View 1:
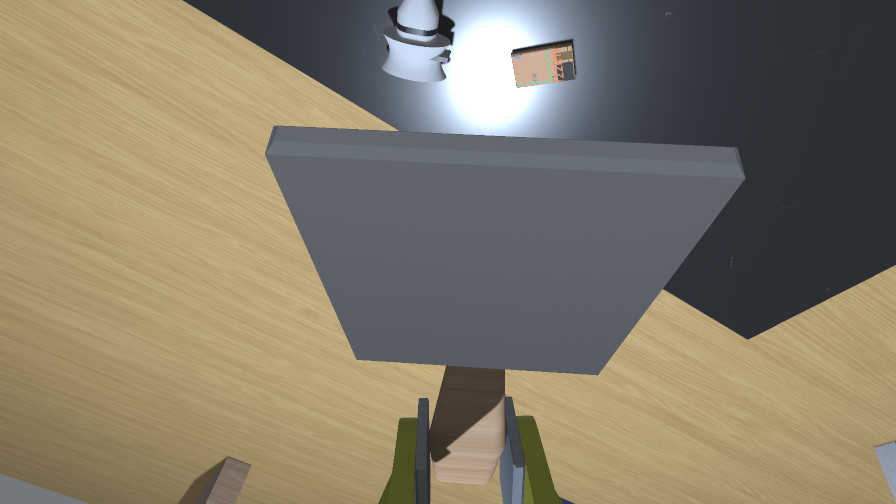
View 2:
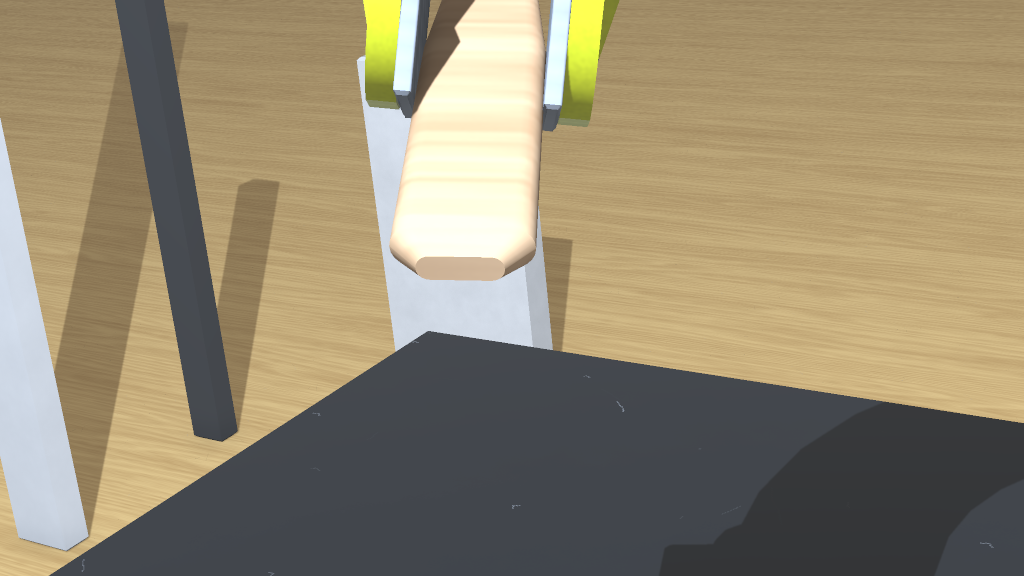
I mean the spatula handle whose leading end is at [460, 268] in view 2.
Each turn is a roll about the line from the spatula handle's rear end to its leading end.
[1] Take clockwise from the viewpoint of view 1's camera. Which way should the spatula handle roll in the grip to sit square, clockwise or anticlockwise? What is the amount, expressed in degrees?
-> Anticlockwise, 4.9°
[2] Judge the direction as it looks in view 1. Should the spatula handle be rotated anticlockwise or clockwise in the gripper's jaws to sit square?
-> Anticlockwise
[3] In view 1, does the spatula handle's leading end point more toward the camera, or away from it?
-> Away
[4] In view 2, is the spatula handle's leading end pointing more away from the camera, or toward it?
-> Toward
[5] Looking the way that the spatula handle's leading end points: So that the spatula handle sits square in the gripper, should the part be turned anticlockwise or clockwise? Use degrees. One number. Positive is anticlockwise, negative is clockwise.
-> +4.9
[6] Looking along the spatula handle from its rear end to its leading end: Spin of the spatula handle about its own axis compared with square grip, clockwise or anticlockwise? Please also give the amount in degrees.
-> Clockwise, 4.9°
